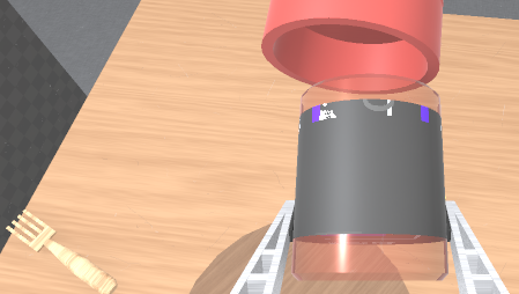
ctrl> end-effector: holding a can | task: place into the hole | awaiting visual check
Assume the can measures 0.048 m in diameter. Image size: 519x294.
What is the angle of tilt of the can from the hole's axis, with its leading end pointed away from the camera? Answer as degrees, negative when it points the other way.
-1

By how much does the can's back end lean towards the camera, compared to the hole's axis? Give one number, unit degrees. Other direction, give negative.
-1

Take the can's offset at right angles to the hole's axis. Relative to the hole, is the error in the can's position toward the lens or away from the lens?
Away from the lens

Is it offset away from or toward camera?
Away

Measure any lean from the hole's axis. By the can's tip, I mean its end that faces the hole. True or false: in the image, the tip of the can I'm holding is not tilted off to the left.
False

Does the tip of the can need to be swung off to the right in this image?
Yes.

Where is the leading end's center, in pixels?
(370, 96)

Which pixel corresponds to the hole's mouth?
(350, 61)

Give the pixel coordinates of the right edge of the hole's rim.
(426, 71)

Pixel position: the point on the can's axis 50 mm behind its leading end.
(370, 248)

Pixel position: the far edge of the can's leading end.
(366, 115)

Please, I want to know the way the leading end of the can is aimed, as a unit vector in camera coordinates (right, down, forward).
[0.00, -0.93, 0.36]

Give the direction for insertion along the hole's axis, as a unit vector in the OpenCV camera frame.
[0.10, -0.92, 0.39]

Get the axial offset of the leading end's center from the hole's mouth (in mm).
8 mm

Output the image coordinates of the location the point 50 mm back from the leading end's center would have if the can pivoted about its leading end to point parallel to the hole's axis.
(353, 247)

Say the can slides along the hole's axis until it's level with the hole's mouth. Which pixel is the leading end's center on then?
(372, 75)

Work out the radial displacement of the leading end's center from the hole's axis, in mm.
12 mm
